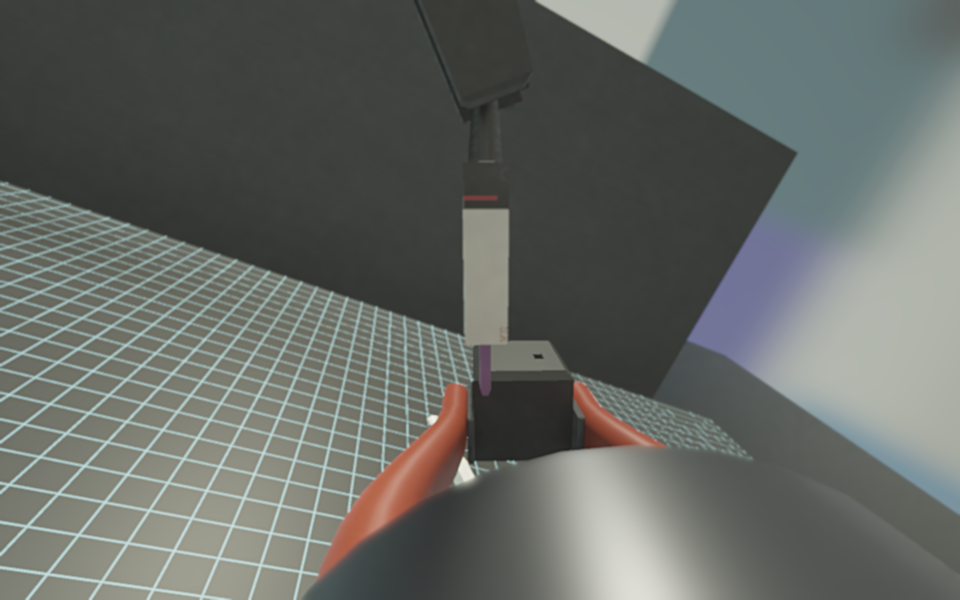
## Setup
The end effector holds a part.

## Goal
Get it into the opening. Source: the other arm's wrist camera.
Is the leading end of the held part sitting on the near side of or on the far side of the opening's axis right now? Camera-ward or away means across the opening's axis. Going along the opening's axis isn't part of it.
Near side
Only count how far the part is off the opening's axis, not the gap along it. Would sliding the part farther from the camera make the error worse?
No
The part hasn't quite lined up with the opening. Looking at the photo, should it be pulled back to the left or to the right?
It should be pulled back to the right.
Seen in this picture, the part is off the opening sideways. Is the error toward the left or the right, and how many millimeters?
Toward the left, 12.9 mm
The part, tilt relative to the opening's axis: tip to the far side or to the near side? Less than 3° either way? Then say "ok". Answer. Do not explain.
ok
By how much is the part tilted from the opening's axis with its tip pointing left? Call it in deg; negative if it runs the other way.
0
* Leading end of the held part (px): (485, 393)
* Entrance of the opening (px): (538, 356)
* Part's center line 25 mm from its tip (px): (484, 278)
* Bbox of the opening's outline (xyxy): [532, 353, 543, 358]
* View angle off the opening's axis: 72°
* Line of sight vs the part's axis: 67°
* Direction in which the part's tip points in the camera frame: [0.00, 0.98, 0.20]
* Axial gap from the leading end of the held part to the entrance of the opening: 2.6 mm
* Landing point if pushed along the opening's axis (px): (485, 404)
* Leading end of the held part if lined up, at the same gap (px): (538, 347)
